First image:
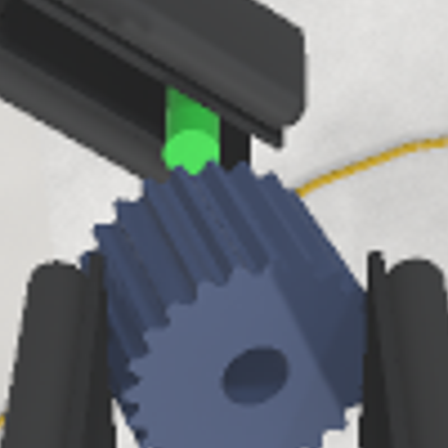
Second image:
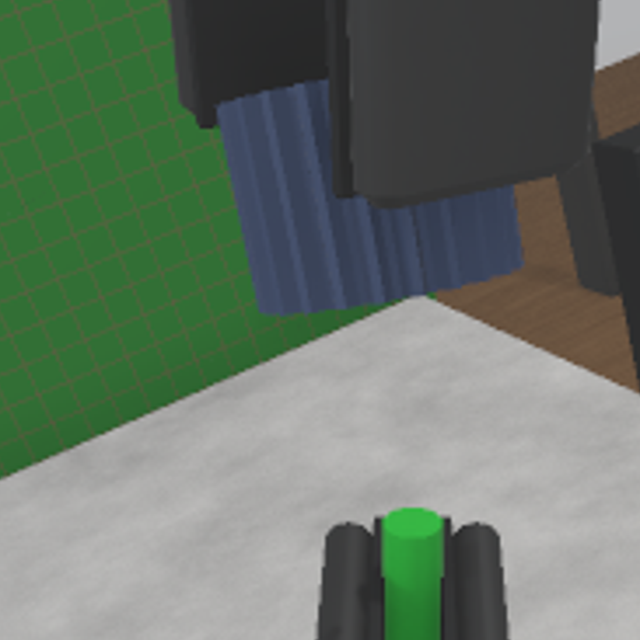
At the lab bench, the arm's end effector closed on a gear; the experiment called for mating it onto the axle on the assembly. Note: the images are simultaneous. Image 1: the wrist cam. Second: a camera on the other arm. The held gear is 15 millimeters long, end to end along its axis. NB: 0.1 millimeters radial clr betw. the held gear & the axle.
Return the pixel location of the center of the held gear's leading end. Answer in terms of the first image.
(197, 270)

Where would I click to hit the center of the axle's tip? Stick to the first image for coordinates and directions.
(192, 154)

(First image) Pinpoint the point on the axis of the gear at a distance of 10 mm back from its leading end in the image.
(236, 341)

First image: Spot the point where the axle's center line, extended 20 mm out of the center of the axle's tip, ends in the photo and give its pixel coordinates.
(187, 279)

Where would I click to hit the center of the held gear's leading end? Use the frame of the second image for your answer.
(391, 287)

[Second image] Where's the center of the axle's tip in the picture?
(412, 522)

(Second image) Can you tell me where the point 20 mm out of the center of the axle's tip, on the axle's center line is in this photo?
(412, 298)

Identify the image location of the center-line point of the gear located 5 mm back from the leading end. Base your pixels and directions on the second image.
(379, 219)

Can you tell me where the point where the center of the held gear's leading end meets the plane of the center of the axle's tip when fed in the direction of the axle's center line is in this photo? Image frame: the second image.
(393, 523)

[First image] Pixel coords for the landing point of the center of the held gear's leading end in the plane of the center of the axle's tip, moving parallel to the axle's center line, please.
(200, 140)

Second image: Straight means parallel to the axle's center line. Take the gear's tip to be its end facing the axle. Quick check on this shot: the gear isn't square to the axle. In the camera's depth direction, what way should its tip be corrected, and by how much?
Away from the camera, 15.5°

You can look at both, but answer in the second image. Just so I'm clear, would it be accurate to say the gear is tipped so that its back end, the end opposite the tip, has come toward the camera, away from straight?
No

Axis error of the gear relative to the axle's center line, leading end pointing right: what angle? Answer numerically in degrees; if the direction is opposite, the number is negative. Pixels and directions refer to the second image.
9.6

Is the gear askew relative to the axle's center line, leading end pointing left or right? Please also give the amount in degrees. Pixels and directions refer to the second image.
9.6° right

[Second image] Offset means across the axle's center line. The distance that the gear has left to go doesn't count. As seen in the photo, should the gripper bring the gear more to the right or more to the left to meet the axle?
It should bring it more to the right.

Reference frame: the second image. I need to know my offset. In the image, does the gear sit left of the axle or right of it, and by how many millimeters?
Left of it, 1.6 mm
